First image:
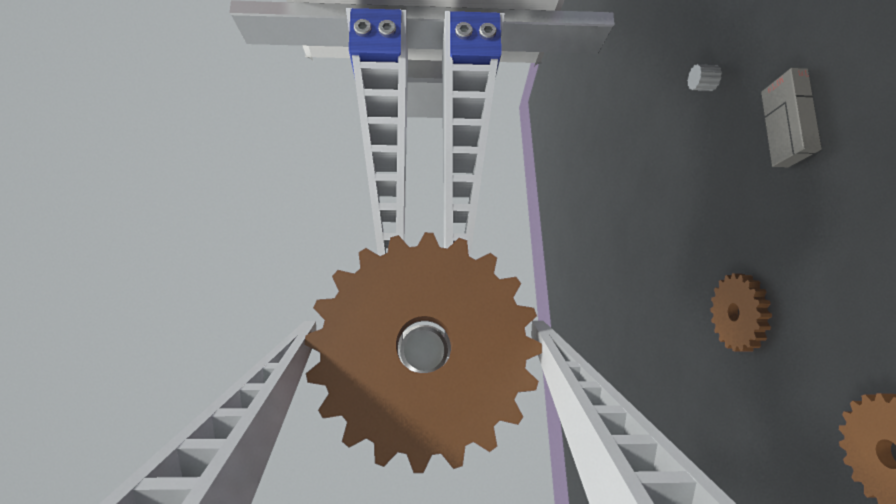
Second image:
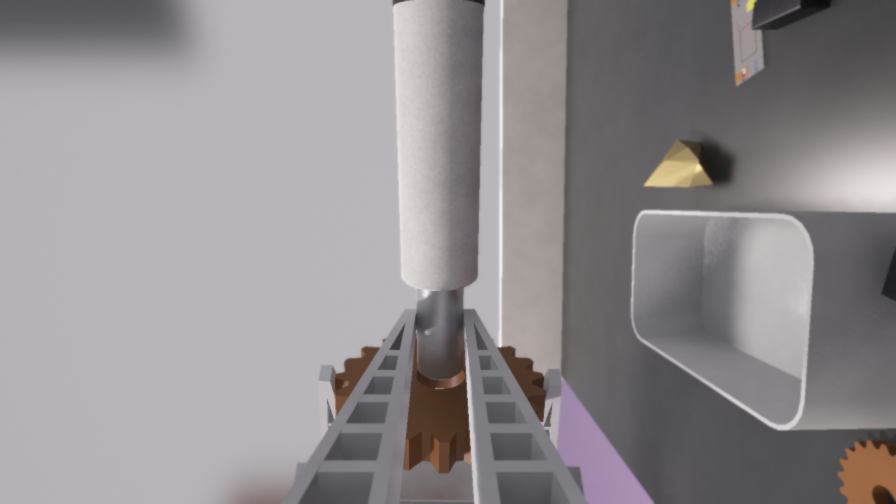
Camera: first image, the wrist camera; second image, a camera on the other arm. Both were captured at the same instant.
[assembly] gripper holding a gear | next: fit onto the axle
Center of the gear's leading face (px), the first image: (424, 347)
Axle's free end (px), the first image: (424, 350)
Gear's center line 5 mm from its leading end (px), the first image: (424, 345)
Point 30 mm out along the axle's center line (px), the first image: (425, 341)
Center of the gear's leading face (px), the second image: (440, 375)
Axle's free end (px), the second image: (440, 369)
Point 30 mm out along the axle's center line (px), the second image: (440, 454)
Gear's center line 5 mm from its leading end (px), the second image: (440, 390)
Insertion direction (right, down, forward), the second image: [0.00, -0.95, -0.31]
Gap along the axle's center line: 2 mm
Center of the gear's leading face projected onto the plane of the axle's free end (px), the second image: (440, 370)
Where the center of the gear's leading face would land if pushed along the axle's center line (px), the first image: (424, 348)
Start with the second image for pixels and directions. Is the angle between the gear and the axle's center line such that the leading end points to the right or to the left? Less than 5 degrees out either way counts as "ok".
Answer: ok
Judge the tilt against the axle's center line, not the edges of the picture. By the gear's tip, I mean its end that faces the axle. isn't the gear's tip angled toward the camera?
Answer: no
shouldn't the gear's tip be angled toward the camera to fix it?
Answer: yes
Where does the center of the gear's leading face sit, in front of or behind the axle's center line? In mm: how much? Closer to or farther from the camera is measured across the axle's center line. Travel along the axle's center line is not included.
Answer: 1 mm in front
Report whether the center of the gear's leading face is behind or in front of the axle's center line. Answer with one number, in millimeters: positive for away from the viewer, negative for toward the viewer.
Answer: -1
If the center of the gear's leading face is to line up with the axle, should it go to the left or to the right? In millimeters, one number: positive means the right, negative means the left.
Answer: 0
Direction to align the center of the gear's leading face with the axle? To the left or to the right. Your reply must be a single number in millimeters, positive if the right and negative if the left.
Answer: 0
